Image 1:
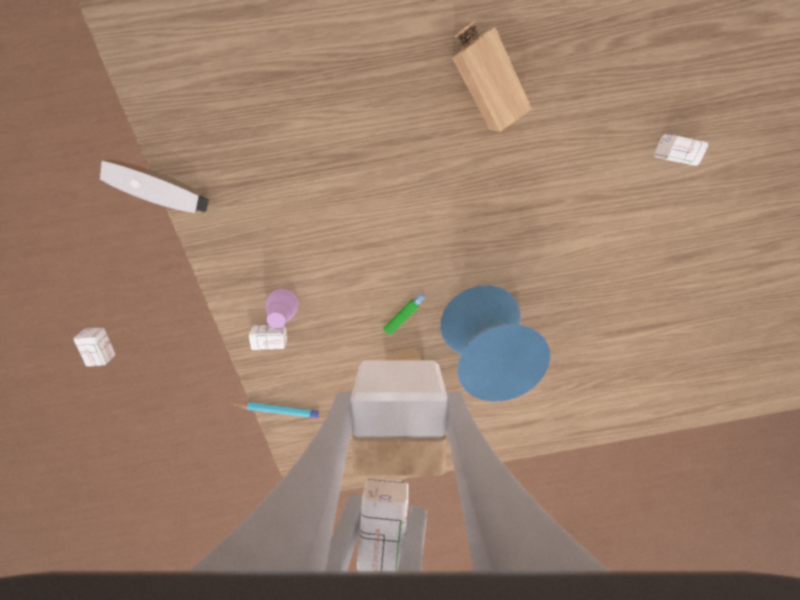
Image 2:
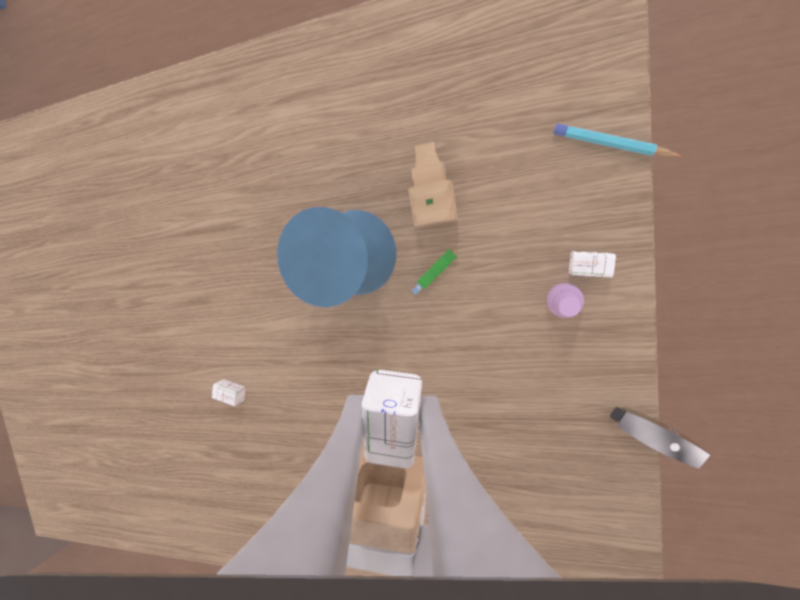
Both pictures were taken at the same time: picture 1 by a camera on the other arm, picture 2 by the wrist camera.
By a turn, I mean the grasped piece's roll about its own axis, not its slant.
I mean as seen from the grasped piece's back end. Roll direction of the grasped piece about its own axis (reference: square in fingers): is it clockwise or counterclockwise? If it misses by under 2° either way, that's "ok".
Clockwise
